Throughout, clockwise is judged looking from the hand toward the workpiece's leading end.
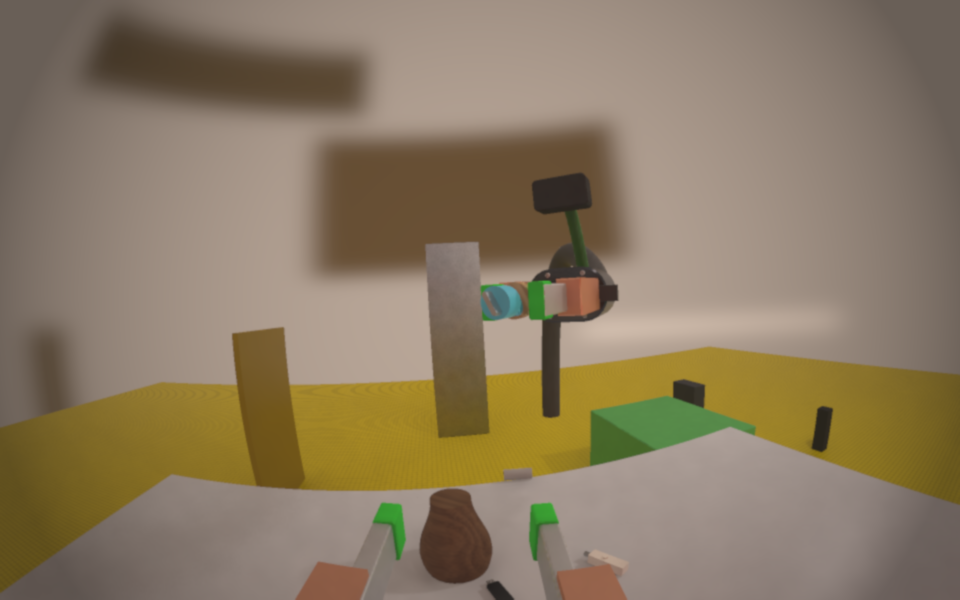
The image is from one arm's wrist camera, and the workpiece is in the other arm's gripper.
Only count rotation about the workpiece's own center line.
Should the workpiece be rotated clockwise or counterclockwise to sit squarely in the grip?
Counterclockwise
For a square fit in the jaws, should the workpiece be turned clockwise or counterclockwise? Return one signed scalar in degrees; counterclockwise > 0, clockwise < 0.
28
